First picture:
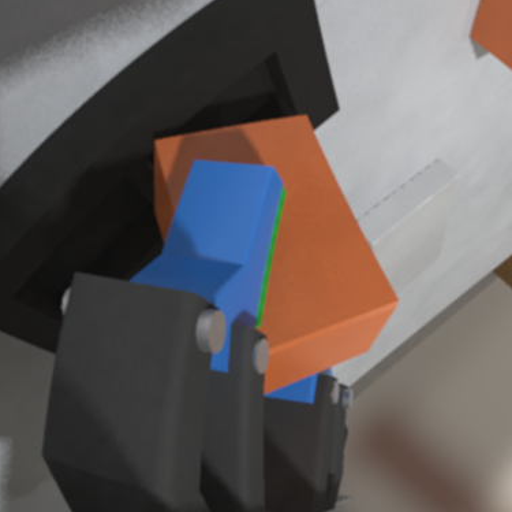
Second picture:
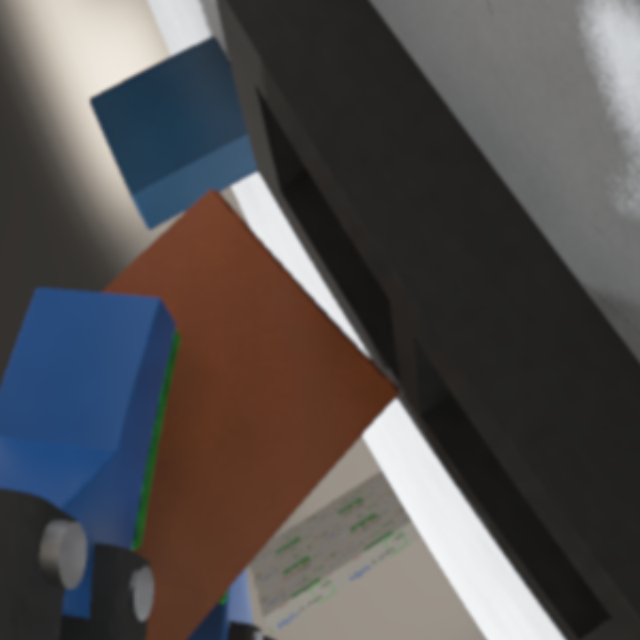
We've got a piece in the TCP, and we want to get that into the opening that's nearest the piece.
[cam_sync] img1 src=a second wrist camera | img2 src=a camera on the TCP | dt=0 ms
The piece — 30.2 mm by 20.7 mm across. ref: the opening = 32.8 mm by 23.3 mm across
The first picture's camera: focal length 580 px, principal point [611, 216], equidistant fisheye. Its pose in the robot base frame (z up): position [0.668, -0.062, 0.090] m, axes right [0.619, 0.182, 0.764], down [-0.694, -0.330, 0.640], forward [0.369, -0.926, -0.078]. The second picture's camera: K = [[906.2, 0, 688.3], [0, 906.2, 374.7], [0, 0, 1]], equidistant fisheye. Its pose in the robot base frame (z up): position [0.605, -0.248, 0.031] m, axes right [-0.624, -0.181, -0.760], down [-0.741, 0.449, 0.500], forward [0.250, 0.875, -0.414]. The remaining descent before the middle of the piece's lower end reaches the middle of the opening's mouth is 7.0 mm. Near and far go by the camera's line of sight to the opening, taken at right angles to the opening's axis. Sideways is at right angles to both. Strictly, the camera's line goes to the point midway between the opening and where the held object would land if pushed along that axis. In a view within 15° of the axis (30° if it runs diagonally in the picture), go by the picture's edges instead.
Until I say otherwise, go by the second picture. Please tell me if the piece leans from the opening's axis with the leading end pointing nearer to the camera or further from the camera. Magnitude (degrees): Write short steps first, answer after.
If it were straight, the piece would be seen about 85° from end-on
It's seen about 78° from end-on
Its back end leans 85 - 78 = 7° nearer to the camera, so its leading end points further from the camera
Answer: 7 degrees further
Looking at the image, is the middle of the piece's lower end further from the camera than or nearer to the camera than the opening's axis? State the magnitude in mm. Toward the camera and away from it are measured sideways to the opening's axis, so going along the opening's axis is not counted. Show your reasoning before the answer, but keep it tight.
The second picture: leading end at [291, 302], opening at [326, 237]
The first picture: leading end at [226, 160], opening at [227, 135]
Let g be the gap along the axis, d the offset away from the second picture's camera, and s the offset downward in the second picture
s ≈ 4.7 mm
In the second picture it looks 7.1 mm out along the axis: 0.99 g + 0.16 d = 7.1
In the first picture it looks 3.4 mm out along the axis: 0.79 g - 0.5 d - 0.35 s = 3.4
Solving: g = 7.0 mm, d = 1.0 mm
Answer: 1.0 mm further
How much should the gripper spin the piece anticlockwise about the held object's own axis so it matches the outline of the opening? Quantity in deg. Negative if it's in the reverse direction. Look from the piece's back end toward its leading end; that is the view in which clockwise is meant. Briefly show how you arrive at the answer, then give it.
Across its leading end, its midline runs from [210, 211] to [374, 390]
Matched to the opening, that would run from [213, 232] to [380, 378]
So it's rolled about 26° clockwise
Answer: 26
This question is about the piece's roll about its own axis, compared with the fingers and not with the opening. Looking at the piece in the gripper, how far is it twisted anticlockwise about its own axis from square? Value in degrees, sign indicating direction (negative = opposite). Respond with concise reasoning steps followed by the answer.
Across its leading end, its midline runs from [210, 211] to [374, 390]
Square in the fingers, that would run from [214, 234] to [379, 377]
So it's rolled about 28° clockwise
Answer: -28
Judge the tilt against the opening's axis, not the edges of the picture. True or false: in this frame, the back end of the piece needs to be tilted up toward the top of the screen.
True
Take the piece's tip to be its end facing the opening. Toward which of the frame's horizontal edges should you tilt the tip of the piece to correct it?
Toward the bottom edge
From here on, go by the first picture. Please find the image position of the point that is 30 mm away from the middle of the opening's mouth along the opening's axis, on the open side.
[313, 233]
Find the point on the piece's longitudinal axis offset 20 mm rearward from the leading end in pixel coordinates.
[259, 247]
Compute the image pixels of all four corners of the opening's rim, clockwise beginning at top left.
[143, 159], [275, 51], [298, 116], [189, 212]
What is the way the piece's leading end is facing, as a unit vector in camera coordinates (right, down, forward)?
[-0.56, -0.80, 0.21]
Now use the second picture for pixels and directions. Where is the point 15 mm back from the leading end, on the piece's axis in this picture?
[202, 394]
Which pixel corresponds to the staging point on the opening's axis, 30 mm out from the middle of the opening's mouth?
[103, 366]
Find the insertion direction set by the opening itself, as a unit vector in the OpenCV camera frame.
[0.76, -0.50, 0.41]
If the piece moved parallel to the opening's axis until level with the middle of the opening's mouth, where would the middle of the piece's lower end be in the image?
[342, 273]
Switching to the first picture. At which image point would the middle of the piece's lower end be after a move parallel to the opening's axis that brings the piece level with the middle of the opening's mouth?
[208, 138]
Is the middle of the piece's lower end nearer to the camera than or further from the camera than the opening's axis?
nearer
